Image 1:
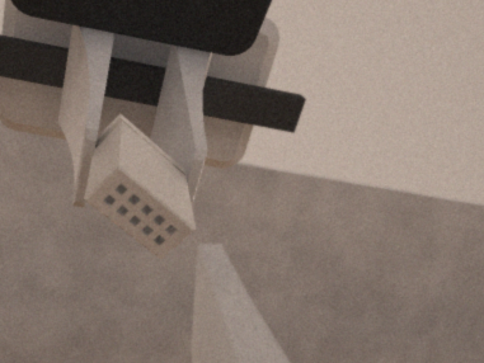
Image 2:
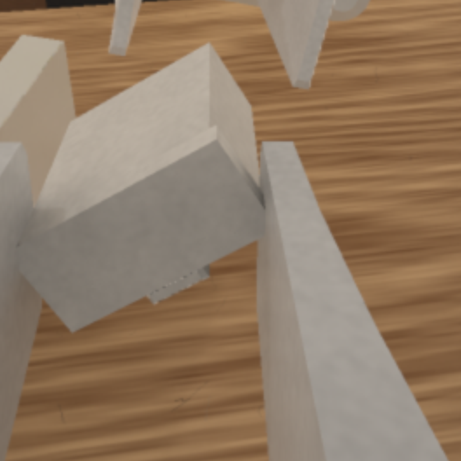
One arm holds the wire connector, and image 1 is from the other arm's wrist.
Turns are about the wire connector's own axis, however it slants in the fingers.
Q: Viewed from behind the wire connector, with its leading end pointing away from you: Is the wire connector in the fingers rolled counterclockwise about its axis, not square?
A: yes
